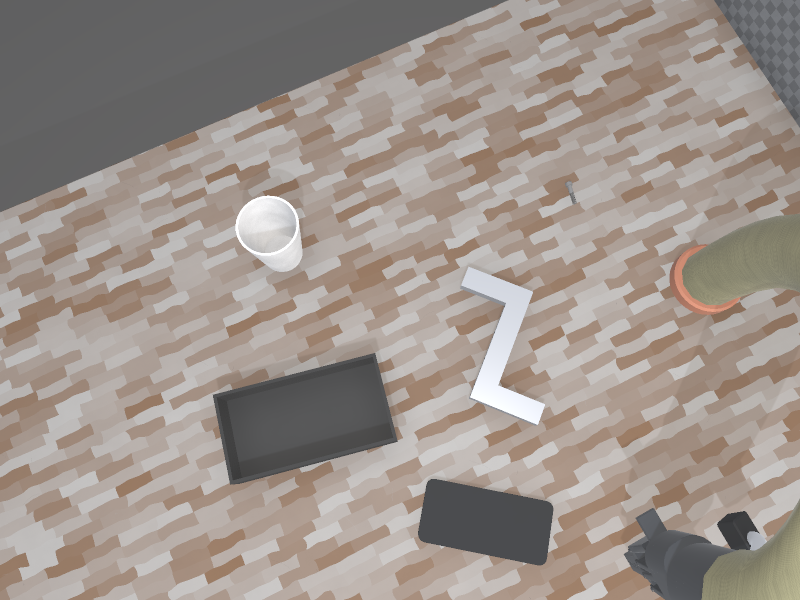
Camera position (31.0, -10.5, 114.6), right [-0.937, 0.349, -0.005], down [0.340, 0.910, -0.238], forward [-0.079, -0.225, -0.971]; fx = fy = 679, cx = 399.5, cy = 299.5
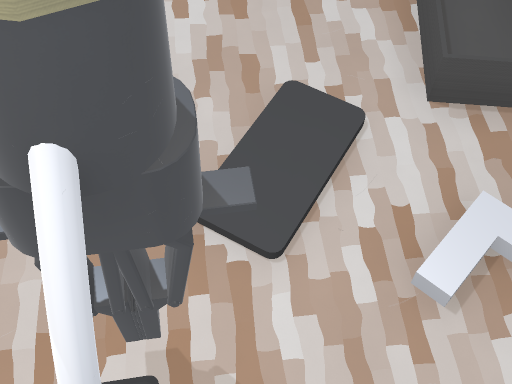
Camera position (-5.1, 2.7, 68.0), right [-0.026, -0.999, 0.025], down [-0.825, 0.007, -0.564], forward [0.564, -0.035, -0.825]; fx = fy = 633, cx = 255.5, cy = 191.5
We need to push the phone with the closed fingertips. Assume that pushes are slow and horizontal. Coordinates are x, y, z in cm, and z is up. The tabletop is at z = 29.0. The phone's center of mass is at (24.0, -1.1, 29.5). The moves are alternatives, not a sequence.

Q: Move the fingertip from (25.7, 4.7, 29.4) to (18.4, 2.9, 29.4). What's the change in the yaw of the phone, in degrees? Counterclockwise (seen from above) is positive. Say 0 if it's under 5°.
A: 24

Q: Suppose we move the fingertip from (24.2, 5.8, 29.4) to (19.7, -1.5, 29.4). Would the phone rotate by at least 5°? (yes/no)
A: yes

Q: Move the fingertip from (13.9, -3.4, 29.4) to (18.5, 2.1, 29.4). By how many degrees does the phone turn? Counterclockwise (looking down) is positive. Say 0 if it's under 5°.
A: -25

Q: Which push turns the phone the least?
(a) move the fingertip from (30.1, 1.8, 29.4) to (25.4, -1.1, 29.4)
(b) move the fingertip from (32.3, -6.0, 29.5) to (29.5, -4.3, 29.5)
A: (b)

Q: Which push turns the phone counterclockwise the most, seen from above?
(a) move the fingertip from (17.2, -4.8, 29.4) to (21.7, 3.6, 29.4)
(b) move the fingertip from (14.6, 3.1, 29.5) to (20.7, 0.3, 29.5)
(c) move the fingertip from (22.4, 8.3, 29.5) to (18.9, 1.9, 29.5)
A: (c)
